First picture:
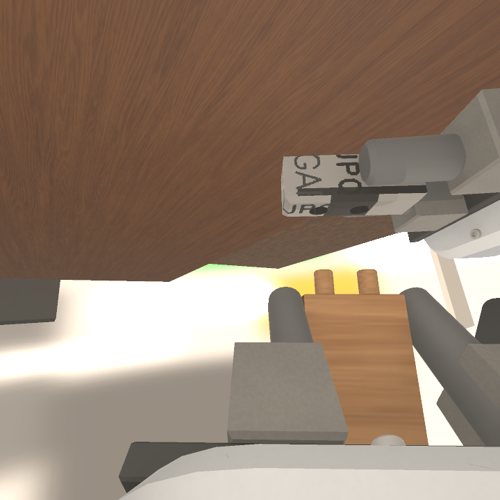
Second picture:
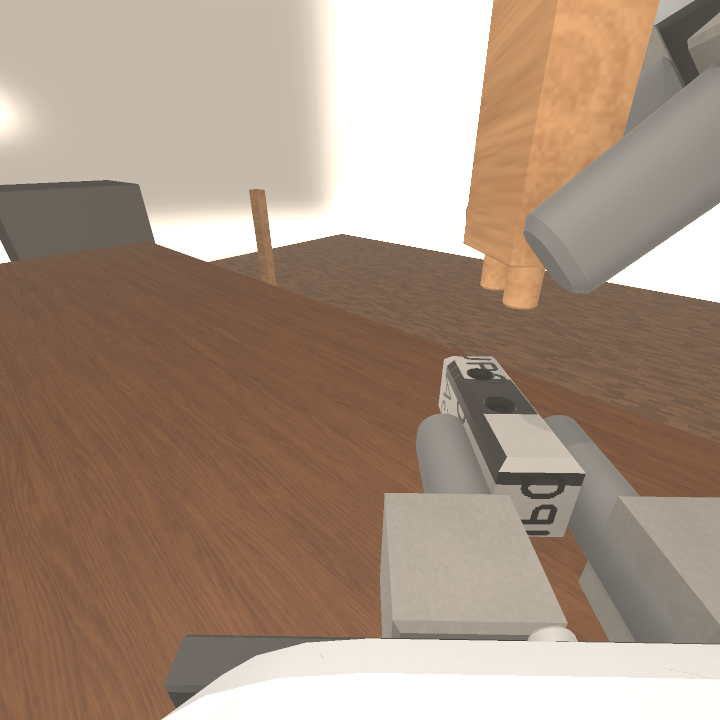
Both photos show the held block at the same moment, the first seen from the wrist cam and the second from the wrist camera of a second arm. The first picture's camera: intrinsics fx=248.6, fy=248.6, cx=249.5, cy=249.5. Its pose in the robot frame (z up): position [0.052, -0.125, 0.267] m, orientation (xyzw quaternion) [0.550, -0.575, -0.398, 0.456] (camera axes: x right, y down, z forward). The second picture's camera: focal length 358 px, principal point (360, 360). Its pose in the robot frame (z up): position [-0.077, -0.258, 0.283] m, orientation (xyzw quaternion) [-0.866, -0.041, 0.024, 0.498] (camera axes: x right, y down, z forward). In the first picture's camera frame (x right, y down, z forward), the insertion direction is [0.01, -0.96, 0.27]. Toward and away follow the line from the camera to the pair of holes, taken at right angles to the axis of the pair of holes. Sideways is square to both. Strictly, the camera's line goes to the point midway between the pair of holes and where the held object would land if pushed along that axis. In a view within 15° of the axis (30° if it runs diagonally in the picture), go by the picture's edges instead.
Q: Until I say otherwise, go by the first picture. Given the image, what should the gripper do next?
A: It's lined up and straight, so push it straight in.
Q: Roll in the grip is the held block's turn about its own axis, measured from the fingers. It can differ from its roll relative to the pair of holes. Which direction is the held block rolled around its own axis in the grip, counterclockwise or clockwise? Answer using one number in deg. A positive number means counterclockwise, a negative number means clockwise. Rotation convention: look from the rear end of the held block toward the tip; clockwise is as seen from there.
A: 3
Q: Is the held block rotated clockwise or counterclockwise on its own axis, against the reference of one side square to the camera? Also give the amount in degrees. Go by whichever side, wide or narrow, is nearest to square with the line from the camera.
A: clockwise, 17°
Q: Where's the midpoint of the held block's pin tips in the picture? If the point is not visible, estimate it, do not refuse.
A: (344, 270)
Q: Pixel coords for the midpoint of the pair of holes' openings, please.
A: (338, 210)
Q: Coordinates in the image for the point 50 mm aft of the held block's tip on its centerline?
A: (358, 408)
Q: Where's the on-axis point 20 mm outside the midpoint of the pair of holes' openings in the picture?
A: (343, 254)
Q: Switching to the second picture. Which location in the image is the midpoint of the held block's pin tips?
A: (505, 295)
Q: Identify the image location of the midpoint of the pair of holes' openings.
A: (489, 388)
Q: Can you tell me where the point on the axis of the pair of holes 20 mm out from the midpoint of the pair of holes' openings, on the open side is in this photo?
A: (501, 321)
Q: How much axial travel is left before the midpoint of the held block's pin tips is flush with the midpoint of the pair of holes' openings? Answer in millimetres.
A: 26.8 mm
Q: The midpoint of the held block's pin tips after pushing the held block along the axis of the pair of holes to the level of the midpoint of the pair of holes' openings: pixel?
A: (488, 388)
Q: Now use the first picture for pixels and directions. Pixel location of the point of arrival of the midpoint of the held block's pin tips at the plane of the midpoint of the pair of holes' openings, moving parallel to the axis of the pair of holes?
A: (338, 210)
